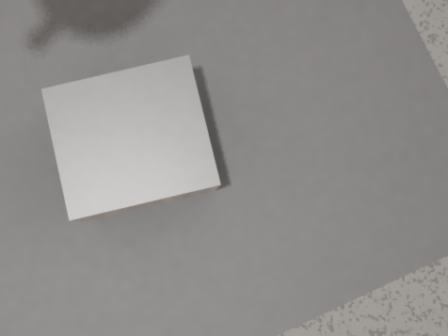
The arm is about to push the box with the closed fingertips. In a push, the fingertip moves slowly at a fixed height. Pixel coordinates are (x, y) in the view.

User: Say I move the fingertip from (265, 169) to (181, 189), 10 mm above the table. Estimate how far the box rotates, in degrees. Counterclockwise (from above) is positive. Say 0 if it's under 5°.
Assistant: -18

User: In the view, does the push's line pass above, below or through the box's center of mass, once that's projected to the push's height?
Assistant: Below it

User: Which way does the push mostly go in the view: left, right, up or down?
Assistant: left
